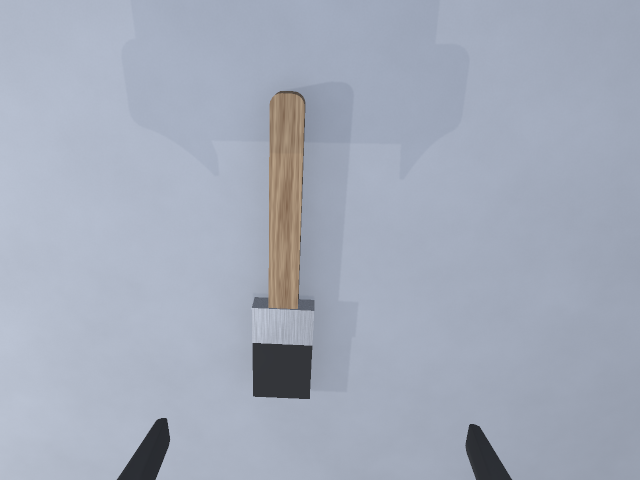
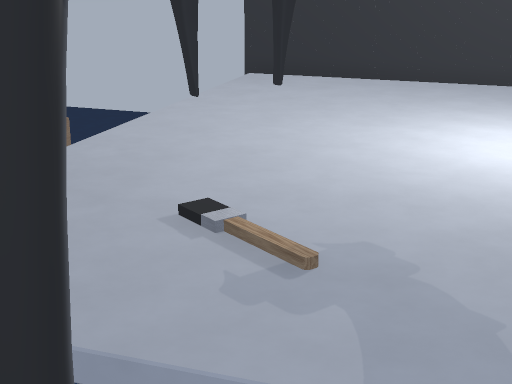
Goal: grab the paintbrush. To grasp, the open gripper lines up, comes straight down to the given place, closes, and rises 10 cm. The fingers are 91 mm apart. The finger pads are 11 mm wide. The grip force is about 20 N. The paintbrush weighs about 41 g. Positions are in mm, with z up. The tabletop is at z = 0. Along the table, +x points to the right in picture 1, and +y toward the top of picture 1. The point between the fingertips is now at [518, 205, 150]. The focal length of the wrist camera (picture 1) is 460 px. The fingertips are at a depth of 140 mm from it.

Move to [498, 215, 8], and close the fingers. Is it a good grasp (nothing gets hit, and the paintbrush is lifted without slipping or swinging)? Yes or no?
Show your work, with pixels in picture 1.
Open fingertips: [208, 225] and [365, 228]
Their height above the table: 8 mm
Way in: clear.
The fingers overlap it by 4 mm from their tips.
Width at the pads: 17 mm
Once gripped, the pads press on it head-on.
Weight: about 41 g
Center of mass: [284, 289], 42 mm horizontally from the middle of where it's gripped
The pads can hold that.
Answer: Yes
